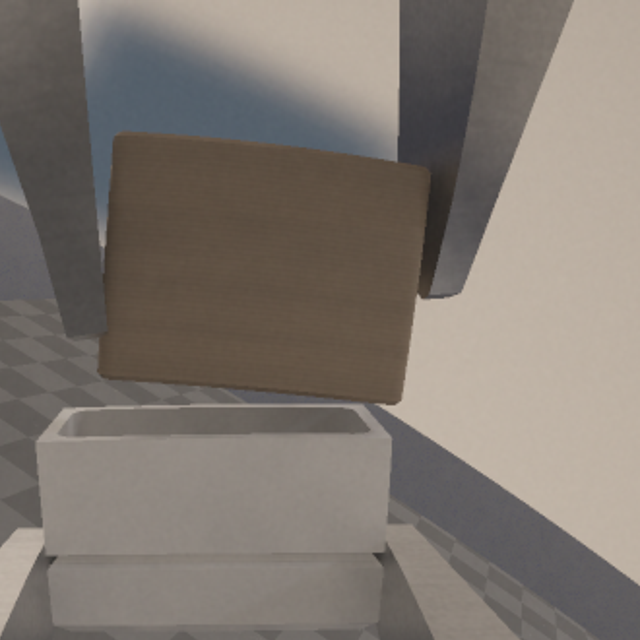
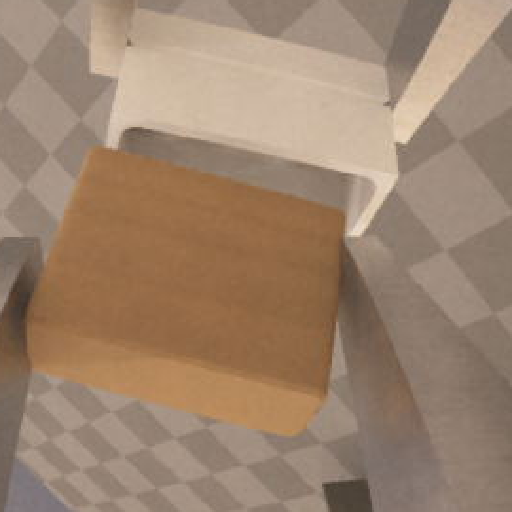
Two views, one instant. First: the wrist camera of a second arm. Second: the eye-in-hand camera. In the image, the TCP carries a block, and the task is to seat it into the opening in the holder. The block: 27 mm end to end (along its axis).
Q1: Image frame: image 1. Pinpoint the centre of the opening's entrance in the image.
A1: [213, 419]
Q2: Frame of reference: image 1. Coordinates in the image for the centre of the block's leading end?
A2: [248, 381]
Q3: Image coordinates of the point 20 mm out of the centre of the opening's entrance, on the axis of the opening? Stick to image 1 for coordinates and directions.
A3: [210, 247]
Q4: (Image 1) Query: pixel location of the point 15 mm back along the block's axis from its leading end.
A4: [261, 251]
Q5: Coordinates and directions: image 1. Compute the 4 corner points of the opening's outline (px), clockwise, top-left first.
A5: [74, 410], [352, 407], [374, 434], [53, 437]
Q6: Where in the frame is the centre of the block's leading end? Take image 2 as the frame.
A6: [211, 205]
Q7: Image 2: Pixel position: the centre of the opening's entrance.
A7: [242, 186]
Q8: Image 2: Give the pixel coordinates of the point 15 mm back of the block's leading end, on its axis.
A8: [189, 299]
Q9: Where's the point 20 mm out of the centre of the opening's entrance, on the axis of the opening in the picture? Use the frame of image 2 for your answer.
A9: [234, 312]
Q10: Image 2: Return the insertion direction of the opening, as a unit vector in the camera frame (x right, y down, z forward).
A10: [0.12, -0.81, 0.57]
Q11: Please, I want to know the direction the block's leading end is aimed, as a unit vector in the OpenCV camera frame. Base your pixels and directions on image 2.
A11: [0.22, -0.79, 0.57]
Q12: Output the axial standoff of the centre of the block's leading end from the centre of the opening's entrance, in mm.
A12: 5
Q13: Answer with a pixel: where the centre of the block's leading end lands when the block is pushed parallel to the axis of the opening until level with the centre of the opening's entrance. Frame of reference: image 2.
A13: [214, 179]
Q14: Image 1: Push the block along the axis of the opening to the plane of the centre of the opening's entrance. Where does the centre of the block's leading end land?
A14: [248, 419]
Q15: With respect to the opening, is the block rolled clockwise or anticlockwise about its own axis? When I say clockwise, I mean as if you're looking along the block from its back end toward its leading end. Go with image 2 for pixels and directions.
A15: Anticlockwise
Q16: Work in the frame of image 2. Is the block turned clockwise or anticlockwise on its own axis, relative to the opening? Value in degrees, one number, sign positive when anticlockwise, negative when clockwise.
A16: 2.6
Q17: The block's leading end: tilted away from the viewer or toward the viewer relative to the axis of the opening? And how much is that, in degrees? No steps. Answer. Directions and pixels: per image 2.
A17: 1.1° away
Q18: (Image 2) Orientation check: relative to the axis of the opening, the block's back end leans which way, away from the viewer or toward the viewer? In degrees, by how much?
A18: 1.1° toward
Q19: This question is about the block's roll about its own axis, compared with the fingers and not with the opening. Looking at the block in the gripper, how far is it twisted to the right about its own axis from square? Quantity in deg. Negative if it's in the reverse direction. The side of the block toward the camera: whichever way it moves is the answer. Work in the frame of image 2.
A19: 9.6
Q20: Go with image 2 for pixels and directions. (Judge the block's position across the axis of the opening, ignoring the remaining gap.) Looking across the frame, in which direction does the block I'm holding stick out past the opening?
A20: To the left.
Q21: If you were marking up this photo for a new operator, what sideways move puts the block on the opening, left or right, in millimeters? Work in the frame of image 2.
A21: Right, 4 mm
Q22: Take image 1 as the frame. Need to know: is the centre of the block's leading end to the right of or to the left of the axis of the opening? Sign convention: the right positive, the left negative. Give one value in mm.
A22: 4
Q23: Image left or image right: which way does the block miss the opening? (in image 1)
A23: Image right
